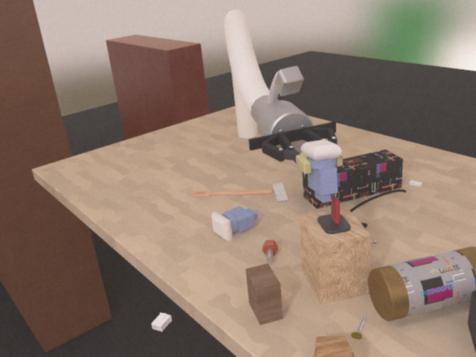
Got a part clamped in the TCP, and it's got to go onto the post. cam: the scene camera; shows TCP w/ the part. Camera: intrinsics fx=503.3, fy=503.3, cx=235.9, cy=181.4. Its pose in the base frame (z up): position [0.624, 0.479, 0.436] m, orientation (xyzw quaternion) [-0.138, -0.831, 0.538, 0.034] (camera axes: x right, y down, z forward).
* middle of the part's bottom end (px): x=323, y=199
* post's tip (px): x=335, y=198
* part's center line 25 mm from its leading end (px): x=322, y=180
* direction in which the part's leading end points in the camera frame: [0.09, 0.96, 0.27]
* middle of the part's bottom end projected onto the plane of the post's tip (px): x=323, y=200
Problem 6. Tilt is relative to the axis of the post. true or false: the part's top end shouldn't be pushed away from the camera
true
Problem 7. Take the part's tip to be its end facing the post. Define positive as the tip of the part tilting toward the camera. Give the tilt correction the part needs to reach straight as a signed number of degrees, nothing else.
-9
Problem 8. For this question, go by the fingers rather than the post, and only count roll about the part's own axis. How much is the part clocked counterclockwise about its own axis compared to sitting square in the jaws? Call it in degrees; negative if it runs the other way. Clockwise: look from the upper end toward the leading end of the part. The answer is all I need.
-1
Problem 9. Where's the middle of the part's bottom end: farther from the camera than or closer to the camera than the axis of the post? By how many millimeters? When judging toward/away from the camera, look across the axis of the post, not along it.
Can't tell exactly from this view: probably between 16 mm closer and 3 mm closer. I'd look again from closer, or from another side.
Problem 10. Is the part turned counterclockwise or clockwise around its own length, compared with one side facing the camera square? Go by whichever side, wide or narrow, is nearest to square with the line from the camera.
counterclockwise
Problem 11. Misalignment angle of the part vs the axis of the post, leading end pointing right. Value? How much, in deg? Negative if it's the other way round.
1
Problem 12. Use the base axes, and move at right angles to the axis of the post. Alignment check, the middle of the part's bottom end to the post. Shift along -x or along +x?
-x
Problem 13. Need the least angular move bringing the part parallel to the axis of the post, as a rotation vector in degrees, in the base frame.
[-9, 2, 0]
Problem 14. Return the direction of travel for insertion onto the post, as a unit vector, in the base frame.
[0.00, 0.00, -1.00]
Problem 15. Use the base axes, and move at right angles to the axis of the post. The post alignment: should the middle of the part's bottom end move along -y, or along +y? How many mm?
1 mm +y
